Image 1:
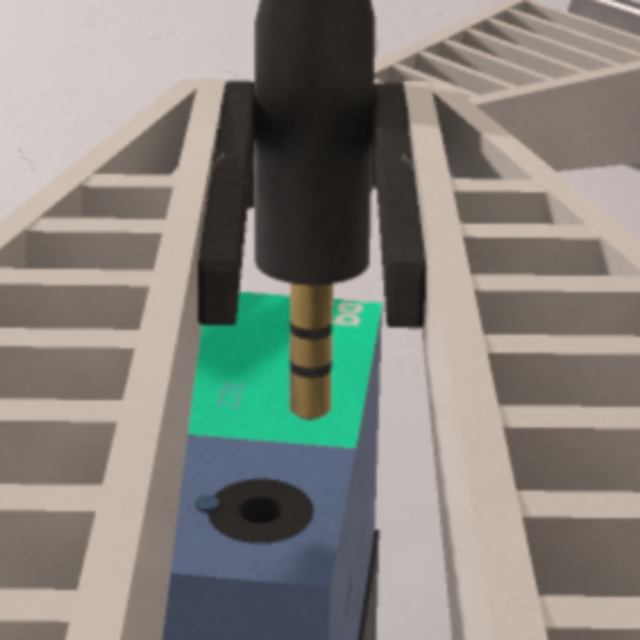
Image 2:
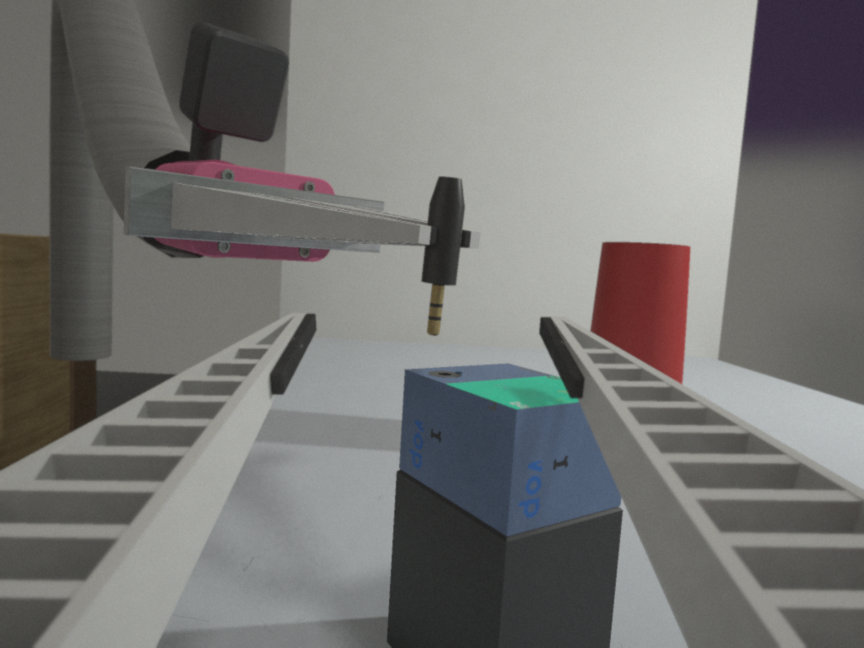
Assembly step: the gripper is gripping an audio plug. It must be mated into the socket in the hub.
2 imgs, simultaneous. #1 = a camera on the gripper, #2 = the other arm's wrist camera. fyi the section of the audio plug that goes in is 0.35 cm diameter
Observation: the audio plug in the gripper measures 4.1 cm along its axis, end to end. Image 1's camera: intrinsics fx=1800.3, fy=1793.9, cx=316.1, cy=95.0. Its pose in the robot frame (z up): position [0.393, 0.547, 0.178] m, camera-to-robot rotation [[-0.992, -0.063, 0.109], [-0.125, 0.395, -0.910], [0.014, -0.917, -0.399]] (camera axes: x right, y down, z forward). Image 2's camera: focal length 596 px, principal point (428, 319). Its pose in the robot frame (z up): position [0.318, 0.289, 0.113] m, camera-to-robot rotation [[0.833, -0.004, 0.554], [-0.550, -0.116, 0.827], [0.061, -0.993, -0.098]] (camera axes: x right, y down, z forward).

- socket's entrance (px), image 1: (260, 510)
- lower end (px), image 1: (310, 412)
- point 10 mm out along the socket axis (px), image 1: (260, 413)
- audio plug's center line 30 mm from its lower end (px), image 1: (314, 74)
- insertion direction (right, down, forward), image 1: [-0.01, 0.92, 0.40]
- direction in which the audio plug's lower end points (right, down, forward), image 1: [-0.01, 0.94, 0.33]
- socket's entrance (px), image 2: (444, 374)
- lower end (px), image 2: (432, 334)
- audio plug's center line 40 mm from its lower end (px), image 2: (449, 183)
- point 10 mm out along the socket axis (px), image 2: (447, 338)
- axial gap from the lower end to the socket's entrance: 10.9 mm
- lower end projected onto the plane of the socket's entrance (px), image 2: (430, 374)
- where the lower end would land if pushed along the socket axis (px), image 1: (308, 519)
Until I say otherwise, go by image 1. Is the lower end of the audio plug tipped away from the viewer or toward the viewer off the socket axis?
toward
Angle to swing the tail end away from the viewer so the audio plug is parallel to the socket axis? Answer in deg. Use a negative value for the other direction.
-4.0
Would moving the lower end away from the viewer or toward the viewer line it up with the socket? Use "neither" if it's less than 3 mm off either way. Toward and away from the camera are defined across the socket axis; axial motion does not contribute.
neither
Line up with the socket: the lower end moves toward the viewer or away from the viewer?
away
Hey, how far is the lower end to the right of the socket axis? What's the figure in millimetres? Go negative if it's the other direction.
4.2
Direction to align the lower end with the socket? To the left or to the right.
left
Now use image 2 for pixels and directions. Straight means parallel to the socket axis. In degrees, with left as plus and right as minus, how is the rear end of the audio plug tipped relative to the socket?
-2.7°
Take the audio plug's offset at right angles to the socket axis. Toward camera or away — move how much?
1.9 mm away from the camera.
